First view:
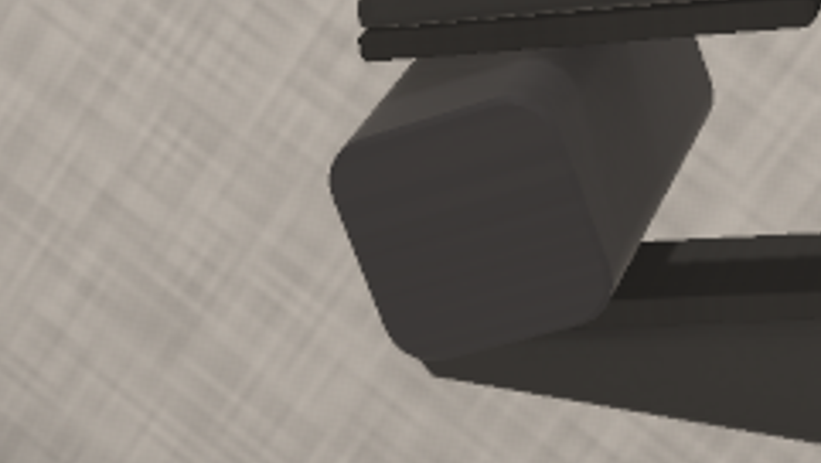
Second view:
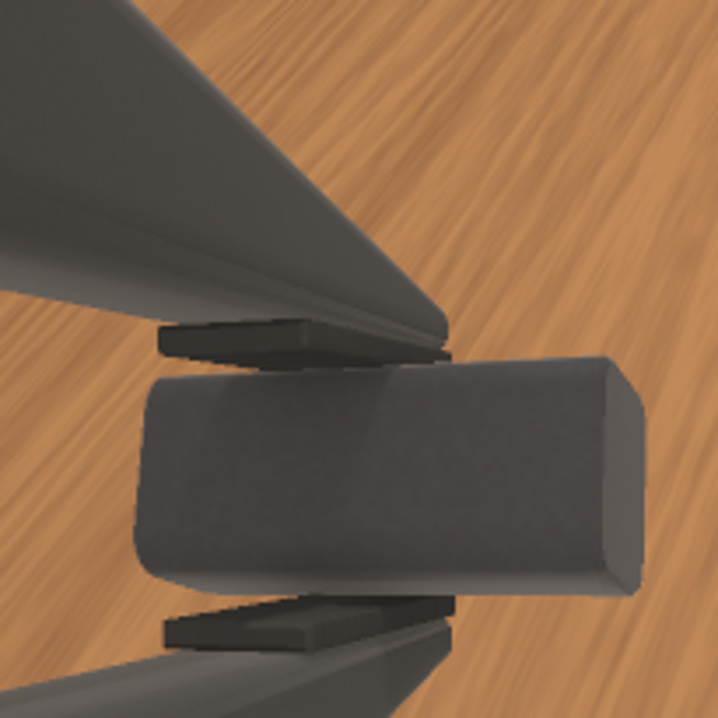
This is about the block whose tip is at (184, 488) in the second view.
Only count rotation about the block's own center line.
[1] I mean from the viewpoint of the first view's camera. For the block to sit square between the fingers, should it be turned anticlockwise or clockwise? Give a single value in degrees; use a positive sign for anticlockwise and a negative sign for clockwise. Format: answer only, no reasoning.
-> -13
